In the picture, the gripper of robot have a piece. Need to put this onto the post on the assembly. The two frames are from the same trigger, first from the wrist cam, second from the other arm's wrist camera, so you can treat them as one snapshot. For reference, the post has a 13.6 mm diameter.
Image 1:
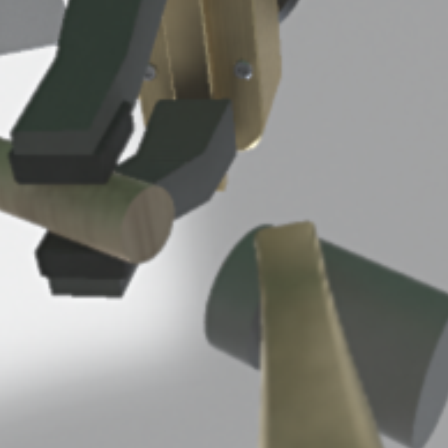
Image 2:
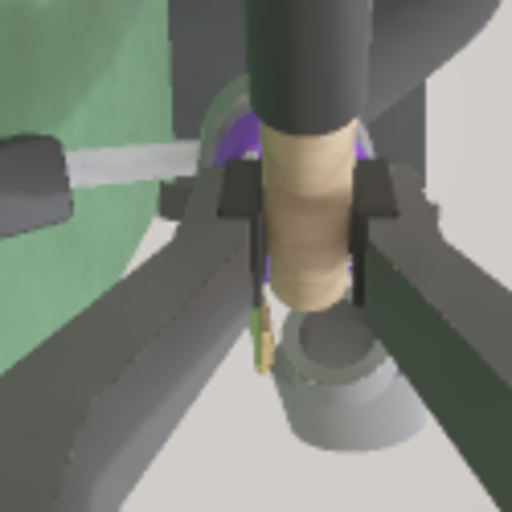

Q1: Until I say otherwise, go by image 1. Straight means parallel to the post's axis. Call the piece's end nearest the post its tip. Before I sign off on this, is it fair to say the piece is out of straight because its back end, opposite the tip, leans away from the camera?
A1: Yes
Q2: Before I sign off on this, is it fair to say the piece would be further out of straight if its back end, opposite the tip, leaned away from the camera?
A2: Yes
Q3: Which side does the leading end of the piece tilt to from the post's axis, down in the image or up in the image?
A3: Up
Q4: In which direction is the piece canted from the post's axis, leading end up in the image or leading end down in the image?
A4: Up
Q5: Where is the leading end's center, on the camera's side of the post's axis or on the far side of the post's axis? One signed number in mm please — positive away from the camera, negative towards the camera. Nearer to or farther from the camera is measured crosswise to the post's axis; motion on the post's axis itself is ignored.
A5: 3.6
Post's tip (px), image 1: (148, 225)
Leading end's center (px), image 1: (243, 286)
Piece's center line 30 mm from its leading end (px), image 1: (410, 365)
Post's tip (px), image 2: (307, 276)
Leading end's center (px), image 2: (337, 332)
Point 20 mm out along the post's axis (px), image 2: (308, 334)
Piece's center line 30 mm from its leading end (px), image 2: (355, 408)
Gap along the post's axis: 19.5 mm
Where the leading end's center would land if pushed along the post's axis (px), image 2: (340, 276)
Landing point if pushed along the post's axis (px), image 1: (152, 253)
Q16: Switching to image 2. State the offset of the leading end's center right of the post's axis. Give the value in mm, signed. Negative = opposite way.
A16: 5.5
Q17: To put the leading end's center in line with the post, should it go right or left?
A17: Left
